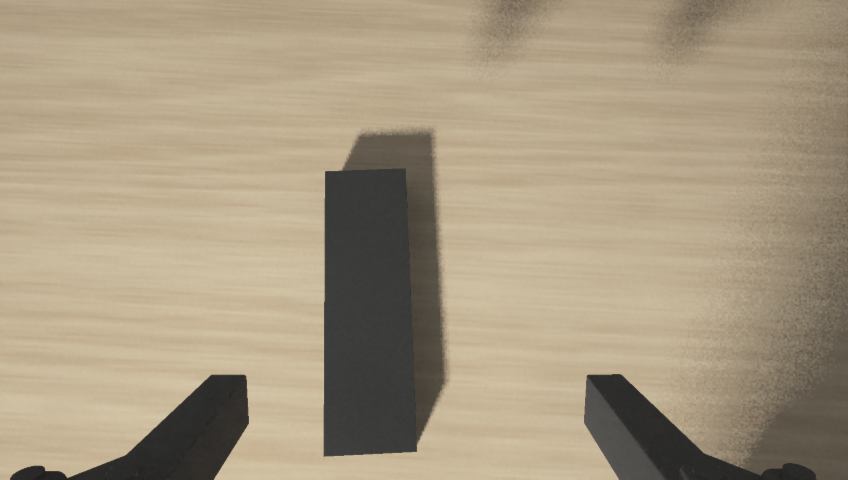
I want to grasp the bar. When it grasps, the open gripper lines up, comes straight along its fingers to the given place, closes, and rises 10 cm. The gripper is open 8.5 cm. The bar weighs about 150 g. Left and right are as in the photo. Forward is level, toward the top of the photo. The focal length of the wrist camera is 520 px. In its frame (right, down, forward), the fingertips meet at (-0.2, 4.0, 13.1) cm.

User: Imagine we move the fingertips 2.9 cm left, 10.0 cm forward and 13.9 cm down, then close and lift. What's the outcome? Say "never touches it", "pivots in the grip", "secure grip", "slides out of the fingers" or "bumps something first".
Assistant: secure grip

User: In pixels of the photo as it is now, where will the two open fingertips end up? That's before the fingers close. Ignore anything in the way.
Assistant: (290, 205) and (442, 206)

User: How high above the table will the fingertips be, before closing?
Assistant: 1.0 cm

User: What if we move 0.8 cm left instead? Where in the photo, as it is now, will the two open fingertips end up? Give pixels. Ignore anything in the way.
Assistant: (214, 400) and (552, 399)

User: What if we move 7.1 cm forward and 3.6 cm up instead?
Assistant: (225, 70) and (609, 72)

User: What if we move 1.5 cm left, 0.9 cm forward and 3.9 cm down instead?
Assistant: (243, 367) and (501, 367)
